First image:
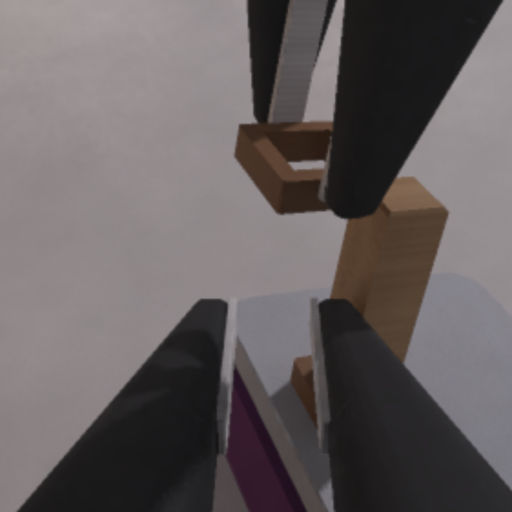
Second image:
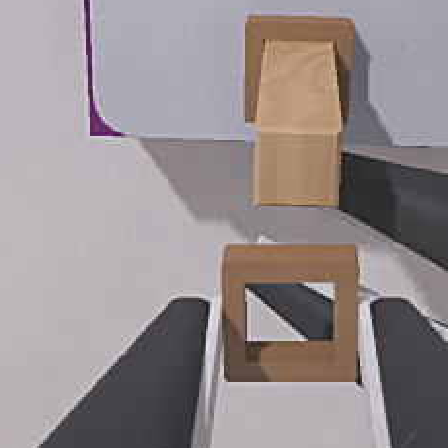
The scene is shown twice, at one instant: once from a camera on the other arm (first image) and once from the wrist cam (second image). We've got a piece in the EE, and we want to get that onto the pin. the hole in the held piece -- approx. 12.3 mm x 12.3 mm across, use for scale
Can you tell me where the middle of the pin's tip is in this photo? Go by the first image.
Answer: (403, 193)
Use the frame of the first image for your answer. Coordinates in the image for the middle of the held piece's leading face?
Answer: (306, 180)
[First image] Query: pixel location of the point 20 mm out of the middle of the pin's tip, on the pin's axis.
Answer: (431, 85)
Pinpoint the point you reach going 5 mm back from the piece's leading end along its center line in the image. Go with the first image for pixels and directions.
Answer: (312, 153)
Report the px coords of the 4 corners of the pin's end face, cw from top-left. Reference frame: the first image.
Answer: (362, 179), (413, 176), (444, 206), (391, 211)
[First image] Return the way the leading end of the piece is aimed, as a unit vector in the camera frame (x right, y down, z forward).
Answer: [-0.17, 0.85, 0.50]
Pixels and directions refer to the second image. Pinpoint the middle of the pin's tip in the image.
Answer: (297, 169)
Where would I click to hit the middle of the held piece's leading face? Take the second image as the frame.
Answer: (290, 302)
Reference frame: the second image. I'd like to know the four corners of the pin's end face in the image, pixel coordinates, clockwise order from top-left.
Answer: (260, 132), (336, 135), (333, 205), (258, 203)
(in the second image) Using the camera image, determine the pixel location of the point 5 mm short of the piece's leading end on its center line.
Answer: (290, 320)
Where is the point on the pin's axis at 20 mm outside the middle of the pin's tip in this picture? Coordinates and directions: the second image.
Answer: (297, 232)
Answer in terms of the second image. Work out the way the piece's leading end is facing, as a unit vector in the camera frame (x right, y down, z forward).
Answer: [0.00, -0.36, 0.93]
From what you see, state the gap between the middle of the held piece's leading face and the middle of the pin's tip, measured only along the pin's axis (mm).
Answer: 3.6 mm
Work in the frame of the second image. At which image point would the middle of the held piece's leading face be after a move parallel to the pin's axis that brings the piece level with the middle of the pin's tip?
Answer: (290, 290)
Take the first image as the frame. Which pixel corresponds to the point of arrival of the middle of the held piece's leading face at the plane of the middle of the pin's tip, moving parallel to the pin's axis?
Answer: (302, 200)
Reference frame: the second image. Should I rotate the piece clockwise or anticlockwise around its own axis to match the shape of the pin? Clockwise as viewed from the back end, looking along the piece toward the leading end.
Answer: clockwise
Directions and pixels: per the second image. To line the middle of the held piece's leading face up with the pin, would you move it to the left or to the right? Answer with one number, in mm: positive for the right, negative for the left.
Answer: +0.8
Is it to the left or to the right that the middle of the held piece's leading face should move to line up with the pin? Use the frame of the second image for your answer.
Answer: right
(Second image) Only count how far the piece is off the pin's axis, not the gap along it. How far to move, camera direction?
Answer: 18.9 mm toward the camera.
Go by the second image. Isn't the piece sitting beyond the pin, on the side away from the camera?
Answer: Yes
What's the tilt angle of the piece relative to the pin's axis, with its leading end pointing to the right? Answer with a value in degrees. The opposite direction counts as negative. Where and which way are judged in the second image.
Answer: 0
